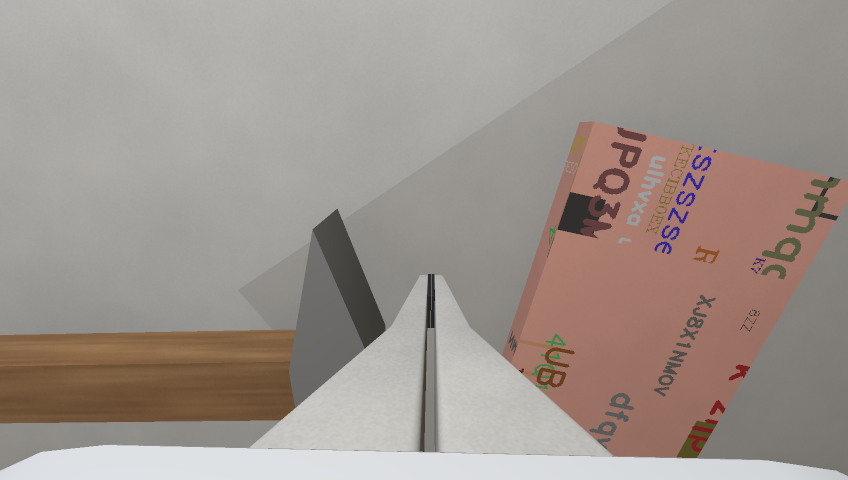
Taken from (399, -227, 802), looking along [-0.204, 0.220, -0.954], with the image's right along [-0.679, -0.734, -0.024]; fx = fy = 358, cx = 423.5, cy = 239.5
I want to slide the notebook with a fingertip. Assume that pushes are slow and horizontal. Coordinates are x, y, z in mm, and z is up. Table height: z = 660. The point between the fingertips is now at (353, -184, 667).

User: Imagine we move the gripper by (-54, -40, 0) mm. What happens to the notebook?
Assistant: It slides along with almost no turn.
